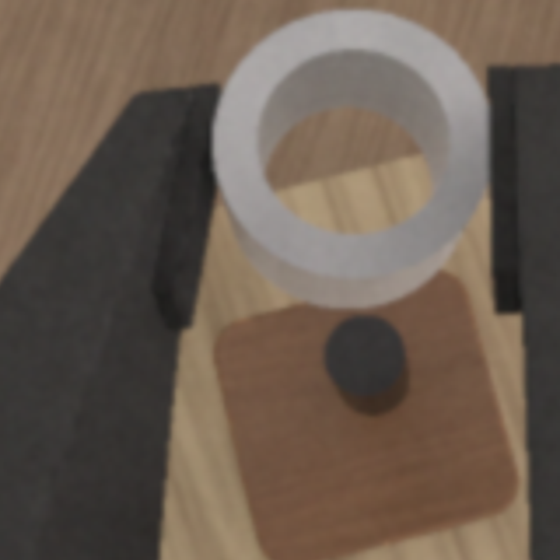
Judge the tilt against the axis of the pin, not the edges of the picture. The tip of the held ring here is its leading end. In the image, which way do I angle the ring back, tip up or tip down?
Tip down
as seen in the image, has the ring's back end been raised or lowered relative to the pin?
it's been lowered.
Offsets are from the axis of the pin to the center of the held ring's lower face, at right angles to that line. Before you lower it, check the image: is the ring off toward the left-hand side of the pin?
No
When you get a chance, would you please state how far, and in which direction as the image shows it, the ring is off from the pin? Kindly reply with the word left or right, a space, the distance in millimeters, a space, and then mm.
right 4.2 mm
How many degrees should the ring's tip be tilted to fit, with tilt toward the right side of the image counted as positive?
6.5°
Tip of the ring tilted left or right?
Left
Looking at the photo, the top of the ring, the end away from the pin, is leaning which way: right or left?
right
